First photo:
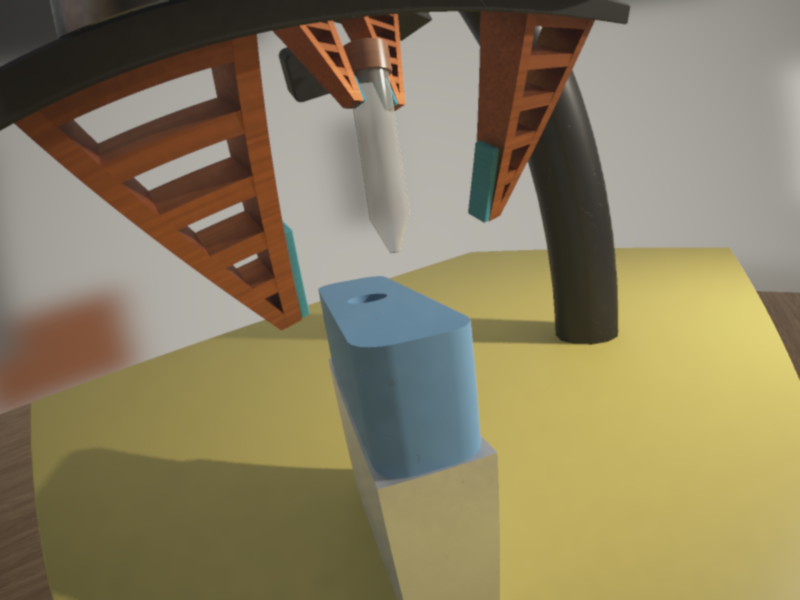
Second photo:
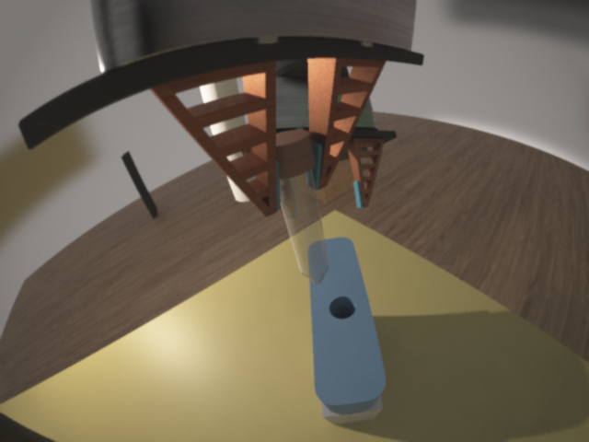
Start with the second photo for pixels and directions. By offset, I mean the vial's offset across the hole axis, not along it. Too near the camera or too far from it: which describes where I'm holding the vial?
Too far from it.

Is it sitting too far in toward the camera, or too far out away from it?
Too far out away from it

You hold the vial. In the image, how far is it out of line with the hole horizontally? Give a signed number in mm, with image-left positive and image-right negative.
+11.0 mm

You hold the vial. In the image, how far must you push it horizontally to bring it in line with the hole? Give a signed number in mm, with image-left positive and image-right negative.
-11.0 mm

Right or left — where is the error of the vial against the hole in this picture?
Left
